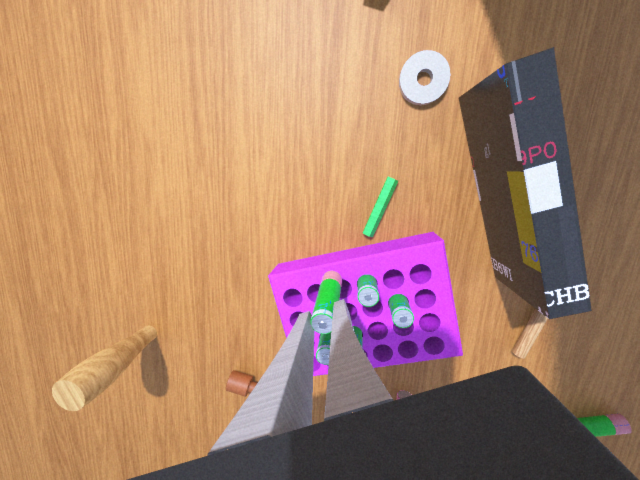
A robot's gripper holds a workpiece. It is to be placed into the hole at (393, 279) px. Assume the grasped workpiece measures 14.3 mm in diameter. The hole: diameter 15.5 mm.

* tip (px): (332,279)
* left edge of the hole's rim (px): (382,279)
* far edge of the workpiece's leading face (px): (333,287)
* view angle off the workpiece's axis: 31 degrees
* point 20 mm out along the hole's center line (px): (396,289)
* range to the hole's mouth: 22.8 cm
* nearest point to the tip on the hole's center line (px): (395,285)
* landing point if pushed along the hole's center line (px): (333,273)
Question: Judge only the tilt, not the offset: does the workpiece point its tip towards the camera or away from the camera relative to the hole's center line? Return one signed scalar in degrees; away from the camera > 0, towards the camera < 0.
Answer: -9
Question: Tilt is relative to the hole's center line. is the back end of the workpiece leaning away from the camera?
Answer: yes
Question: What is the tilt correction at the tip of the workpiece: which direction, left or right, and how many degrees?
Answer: Left, 2°
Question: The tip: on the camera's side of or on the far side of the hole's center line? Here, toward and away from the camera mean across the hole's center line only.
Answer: camera's side
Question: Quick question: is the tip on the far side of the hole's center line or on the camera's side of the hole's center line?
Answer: camera's side
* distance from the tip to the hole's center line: 44.2 mm
